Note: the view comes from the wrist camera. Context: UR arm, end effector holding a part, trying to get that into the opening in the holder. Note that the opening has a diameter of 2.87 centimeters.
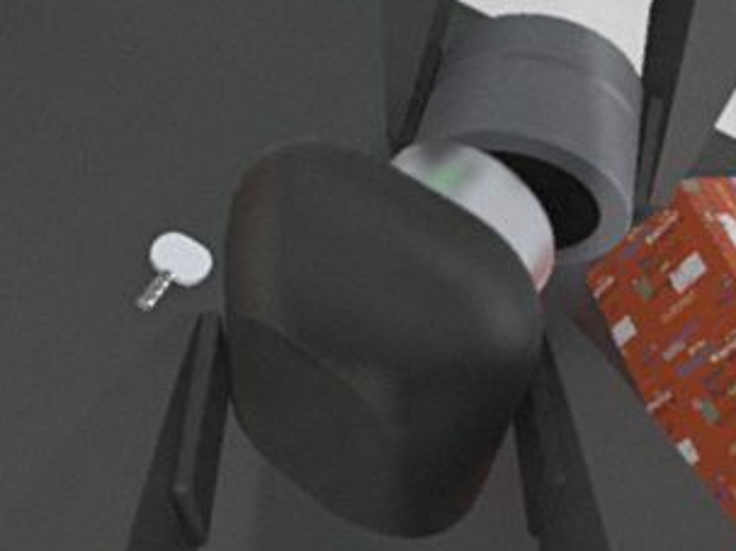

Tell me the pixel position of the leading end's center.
(470, 216)
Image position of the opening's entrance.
(513, 204)
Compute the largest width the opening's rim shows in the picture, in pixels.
173 px
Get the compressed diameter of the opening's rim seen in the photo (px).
94 px
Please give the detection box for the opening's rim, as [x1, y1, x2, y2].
[430, 150, 600, 251]
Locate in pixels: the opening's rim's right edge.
(598, 225)
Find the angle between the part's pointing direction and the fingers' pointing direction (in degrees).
35.6°
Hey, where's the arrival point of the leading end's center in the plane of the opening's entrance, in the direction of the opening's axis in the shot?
(484, 160)
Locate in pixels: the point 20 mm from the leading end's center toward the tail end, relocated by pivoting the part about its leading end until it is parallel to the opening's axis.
(438, 342)
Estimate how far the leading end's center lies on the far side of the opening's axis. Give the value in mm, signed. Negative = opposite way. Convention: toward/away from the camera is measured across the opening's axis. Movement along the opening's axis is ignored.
-10.0
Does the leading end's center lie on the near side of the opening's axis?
yes
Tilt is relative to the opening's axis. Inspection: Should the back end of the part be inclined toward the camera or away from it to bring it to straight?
The back end should be inclined 9.8° away from the camera.
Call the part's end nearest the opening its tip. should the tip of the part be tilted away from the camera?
no
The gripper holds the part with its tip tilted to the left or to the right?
The tip is tilted to the right.
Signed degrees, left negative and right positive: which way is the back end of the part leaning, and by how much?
-18.7°
